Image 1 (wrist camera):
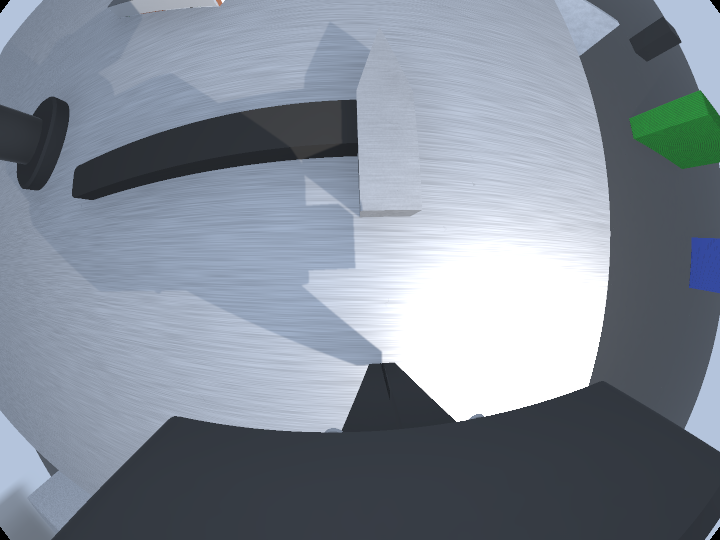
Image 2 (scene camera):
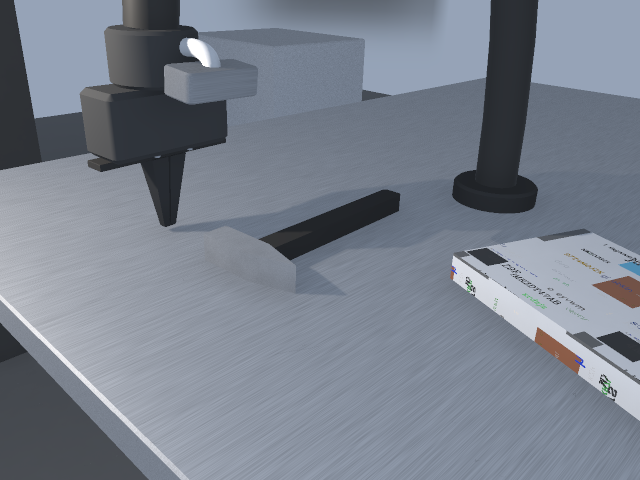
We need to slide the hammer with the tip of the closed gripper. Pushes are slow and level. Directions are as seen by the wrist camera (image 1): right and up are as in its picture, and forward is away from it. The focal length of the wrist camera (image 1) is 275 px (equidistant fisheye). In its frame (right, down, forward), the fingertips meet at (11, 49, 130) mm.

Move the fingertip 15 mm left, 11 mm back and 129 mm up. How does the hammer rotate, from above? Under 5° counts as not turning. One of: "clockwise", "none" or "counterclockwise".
none
